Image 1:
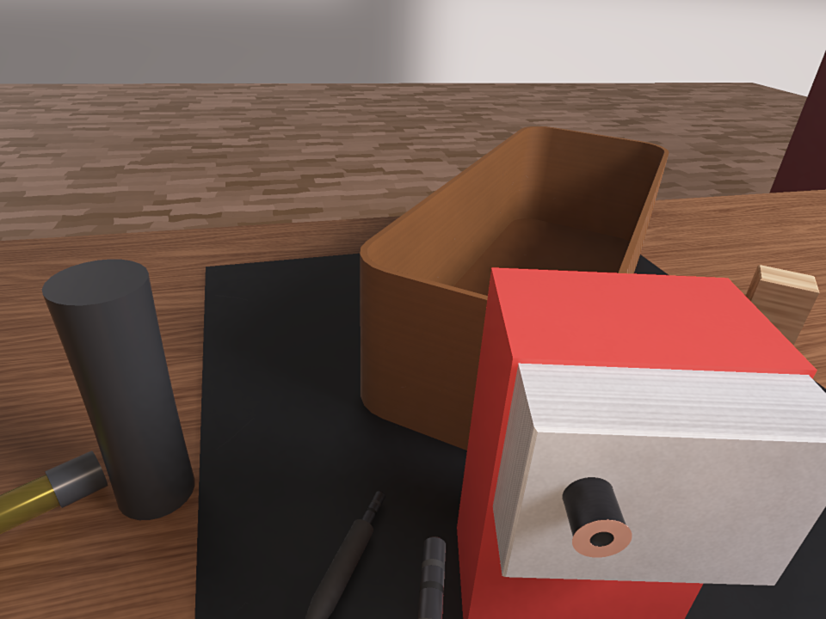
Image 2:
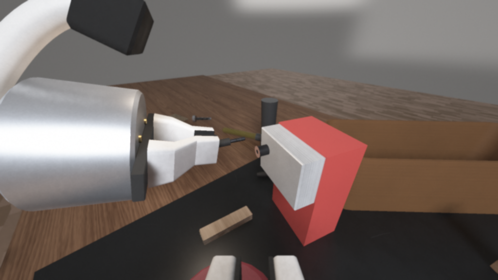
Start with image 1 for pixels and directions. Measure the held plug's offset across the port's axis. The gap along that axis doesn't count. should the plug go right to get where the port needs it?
yes

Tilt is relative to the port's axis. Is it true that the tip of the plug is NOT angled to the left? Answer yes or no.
yes

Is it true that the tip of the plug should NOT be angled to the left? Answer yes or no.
no

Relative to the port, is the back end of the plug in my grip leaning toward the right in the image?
No
